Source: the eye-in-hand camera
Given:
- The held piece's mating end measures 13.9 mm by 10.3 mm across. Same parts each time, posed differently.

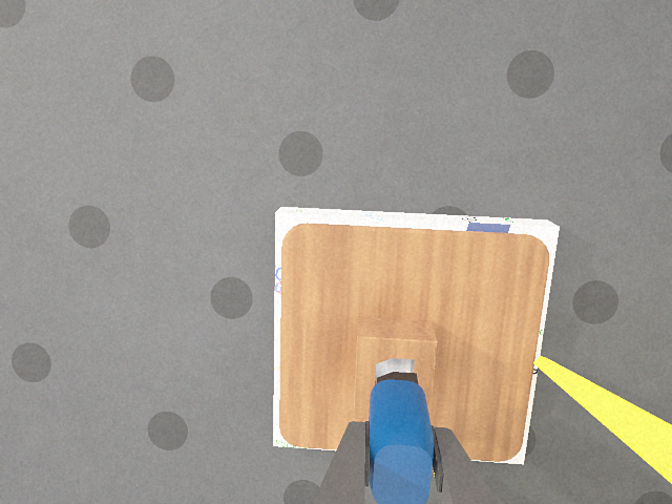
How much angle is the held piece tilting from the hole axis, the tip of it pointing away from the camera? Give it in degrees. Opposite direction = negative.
0
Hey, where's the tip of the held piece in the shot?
[395, 394]
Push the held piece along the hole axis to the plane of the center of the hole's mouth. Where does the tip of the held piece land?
[393, 381]
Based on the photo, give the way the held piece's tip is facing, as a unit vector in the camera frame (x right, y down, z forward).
[0.07, -0.25, 0.97]
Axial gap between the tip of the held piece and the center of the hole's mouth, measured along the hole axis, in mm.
7.6 mm

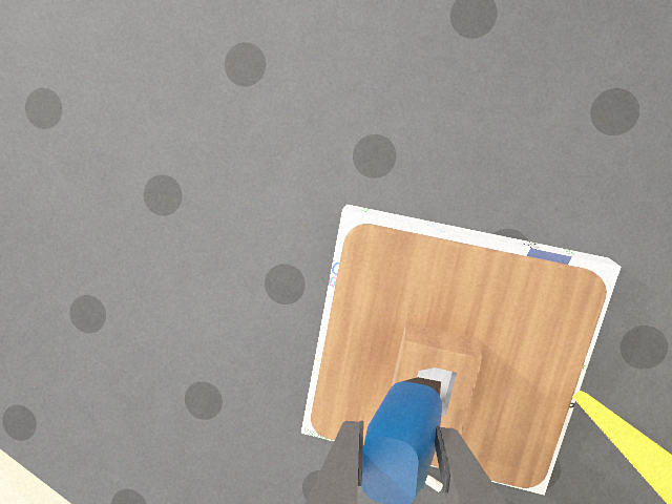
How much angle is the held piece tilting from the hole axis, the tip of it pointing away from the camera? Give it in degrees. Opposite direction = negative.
4
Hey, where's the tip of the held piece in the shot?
[419, 401]
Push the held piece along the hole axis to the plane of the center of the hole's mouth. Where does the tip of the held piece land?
[419, 381]
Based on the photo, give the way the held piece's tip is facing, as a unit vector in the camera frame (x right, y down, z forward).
[0.34, -0.17, 0.92]
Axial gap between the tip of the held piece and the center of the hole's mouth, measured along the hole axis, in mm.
11.6 mm

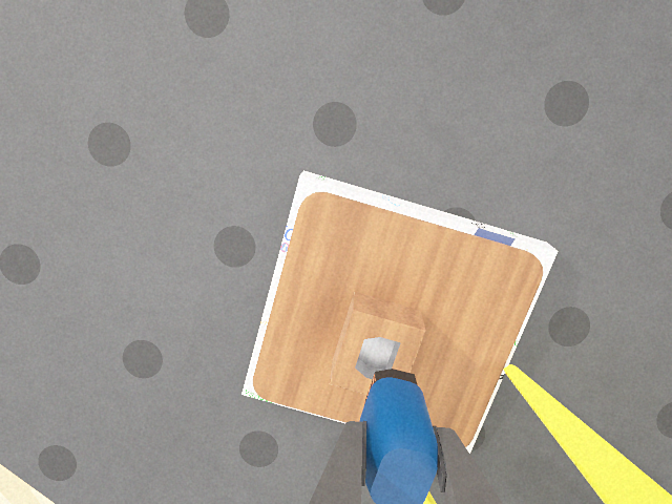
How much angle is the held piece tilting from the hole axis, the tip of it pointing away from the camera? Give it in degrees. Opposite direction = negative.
-1
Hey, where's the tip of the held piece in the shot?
[387, 391]
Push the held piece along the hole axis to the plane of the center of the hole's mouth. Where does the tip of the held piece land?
[385, 361]
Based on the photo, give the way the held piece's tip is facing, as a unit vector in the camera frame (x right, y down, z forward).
[0.00, -0.30, 0.95]
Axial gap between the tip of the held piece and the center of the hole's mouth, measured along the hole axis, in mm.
16.6 mm

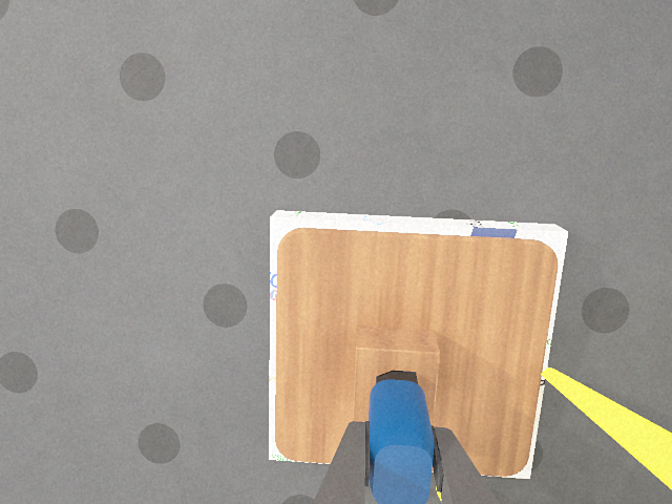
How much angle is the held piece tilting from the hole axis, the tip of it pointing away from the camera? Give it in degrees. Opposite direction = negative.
0
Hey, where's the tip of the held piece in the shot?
[394, 394]
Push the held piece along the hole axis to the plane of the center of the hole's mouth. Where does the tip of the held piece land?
[394, 394]
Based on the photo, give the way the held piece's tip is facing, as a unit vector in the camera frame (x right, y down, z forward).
[0.06, -0.25, 0.97]
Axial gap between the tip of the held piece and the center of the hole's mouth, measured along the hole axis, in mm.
0.1 mm

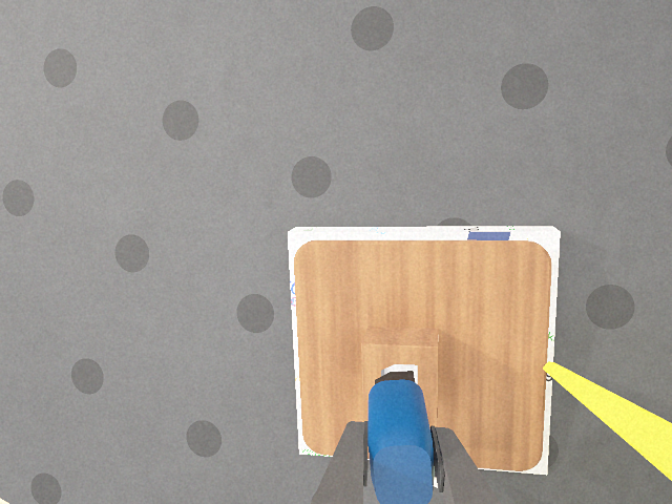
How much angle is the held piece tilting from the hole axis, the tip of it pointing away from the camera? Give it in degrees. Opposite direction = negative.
-2
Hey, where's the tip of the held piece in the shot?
[395, 394]
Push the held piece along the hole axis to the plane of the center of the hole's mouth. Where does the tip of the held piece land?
[399, 373]
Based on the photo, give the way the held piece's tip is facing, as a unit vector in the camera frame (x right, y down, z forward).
[0.06, -0.25, 0.97]
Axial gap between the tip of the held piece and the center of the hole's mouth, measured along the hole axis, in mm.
13.2 mm

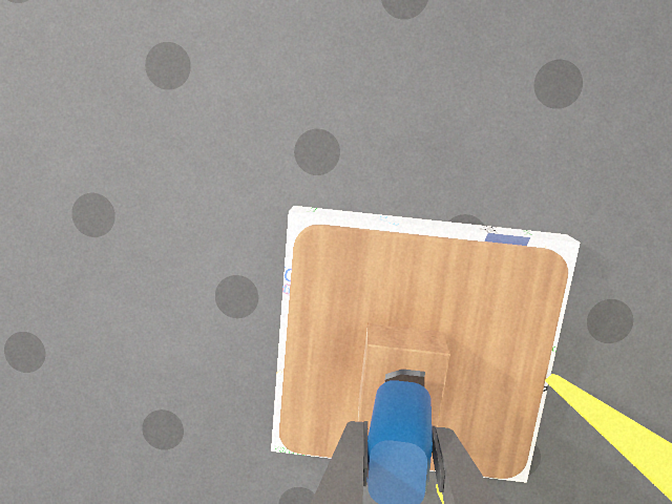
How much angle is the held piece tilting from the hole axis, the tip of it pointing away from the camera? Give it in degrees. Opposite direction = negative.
3
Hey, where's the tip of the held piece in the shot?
[403, 398]
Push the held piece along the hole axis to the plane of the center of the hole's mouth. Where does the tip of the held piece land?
[402, 392]
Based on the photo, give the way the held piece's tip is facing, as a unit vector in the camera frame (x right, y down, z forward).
[0.16, -0.20, 0.97]
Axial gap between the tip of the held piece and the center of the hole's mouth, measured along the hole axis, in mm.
2.9 mm

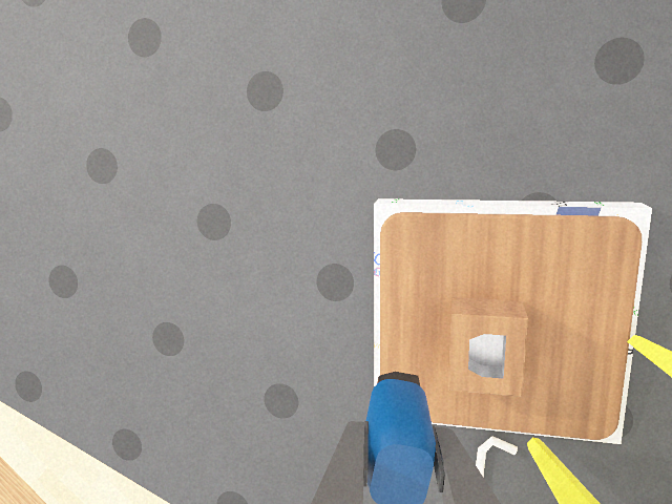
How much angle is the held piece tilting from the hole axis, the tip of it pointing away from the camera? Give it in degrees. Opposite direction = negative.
0
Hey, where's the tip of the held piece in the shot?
[394, 394]
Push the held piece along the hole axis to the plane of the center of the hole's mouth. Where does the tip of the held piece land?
[403, 352]
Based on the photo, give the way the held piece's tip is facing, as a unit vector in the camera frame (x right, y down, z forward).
[0.06, -0.25, 0.97]
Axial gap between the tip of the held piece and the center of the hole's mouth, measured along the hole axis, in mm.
26.0 mm

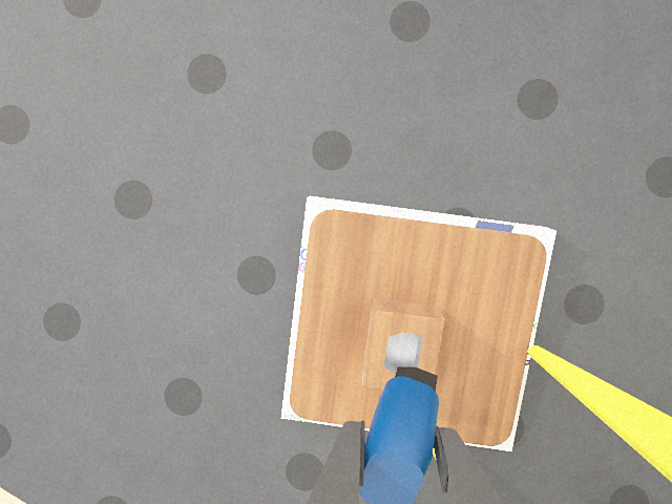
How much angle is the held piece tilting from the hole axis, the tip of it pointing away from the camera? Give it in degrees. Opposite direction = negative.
-9
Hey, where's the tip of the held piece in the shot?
[410, 387]
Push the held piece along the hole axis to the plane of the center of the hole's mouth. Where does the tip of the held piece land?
[403, 354]
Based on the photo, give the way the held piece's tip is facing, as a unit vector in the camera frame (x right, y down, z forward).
[0.25, -0.36, 0.90]
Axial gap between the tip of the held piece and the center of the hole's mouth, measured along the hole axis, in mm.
24.7 mm
